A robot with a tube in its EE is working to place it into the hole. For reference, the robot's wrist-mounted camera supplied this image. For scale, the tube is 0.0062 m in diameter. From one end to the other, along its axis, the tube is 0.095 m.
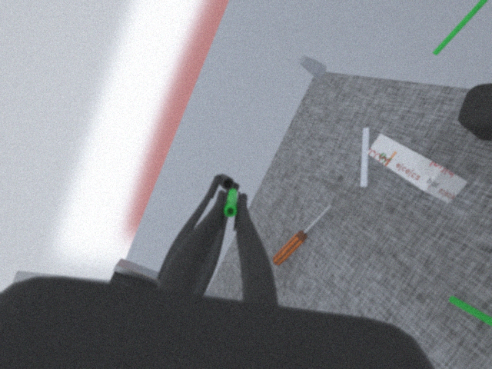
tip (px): [233, 192]
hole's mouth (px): [227, 183]
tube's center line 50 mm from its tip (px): [231, 200]
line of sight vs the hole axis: 8°

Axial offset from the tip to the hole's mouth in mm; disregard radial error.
Unclear when looking along the axis: probably 0 to 18 mm. A look from the side would settle it.
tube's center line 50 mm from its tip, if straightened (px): [242, 201]
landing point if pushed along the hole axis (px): [230, 190]

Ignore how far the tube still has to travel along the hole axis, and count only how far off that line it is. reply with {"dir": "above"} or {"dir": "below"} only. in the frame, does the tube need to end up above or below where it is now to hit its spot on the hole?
{"dir": "above"}

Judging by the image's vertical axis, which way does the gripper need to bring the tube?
Up

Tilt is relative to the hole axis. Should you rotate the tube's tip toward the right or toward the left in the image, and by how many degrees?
Toward the left, 8°

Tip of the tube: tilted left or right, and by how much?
Right by 8°
